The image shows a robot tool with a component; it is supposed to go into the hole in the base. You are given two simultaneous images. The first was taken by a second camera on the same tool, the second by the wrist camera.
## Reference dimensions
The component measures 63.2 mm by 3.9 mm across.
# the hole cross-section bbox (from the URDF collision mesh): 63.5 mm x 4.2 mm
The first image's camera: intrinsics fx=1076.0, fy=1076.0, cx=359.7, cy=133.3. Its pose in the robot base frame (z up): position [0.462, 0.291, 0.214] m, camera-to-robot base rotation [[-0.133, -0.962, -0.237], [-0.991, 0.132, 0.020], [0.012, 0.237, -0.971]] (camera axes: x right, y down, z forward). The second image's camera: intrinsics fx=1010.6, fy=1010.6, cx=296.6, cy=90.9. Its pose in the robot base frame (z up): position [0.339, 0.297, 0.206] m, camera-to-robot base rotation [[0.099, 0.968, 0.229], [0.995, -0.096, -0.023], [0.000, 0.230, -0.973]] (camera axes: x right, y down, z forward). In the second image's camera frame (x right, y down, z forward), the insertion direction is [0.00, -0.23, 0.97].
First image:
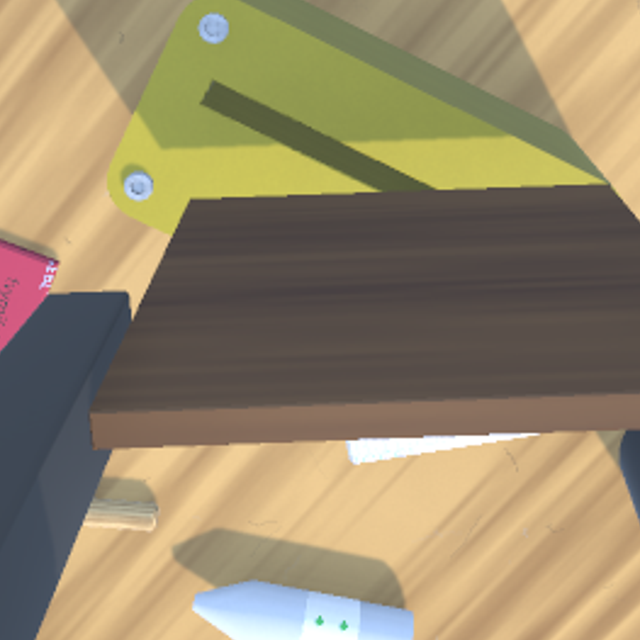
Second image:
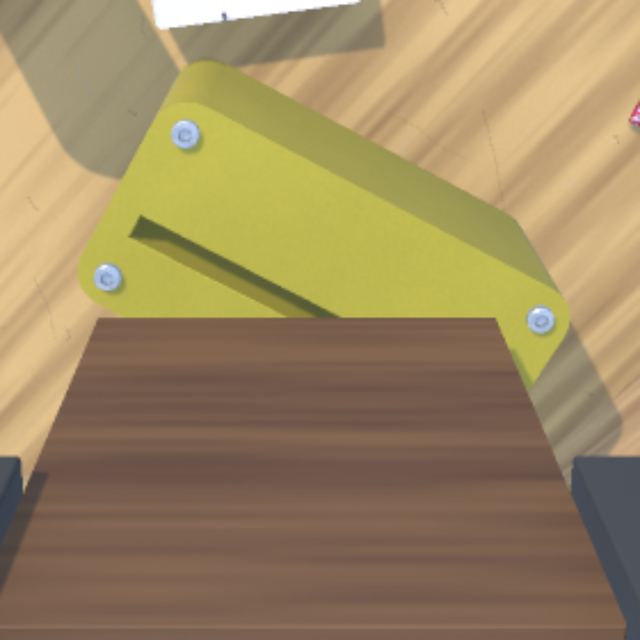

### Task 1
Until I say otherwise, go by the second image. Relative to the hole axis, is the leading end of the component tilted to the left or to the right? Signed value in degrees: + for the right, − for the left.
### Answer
0
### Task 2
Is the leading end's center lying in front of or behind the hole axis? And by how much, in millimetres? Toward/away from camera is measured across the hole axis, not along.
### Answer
1.2 mm in front
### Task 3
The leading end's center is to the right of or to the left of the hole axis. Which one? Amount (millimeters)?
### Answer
1.3 mm left
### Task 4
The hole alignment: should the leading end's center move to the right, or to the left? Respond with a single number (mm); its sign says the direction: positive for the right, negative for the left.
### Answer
1.3
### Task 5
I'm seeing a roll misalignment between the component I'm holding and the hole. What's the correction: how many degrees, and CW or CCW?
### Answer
29° CW
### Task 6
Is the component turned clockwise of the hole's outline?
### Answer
No.
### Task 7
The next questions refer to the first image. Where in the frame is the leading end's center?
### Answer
[399, 203]
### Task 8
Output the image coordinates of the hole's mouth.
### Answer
[388, 180]
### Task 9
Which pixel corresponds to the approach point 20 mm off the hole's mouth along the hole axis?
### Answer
[394, 220]
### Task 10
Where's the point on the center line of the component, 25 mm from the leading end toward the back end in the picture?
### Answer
[408, 261]
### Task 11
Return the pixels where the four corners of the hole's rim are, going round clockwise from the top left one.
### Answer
[212, 80], [569, 254], [556, 276], [200, 104]
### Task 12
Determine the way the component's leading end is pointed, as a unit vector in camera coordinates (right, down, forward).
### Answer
[-0.01, -0.24, 0.97]
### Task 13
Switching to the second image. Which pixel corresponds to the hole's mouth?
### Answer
[304, 313]
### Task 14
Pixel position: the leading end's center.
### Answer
[296, 328]
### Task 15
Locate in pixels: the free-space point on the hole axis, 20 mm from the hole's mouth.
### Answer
[305, 373]
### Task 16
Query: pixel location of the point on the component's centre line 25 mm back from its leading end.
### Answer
[296, 413]
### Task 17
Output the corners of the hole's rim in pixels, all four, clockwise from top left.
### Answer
[141, 216], [473, 385], [460, 405], [129, 238]
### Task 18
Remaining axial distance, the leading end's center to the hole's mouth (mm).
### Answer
8.1 mm
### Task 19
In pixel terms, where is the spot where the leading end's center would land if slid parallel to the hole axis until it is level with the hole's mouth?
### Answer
[296, 306]
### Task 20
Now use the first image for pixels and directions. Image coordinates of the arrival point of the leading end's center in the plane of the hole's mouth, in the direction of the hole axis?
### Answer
[397, 188]
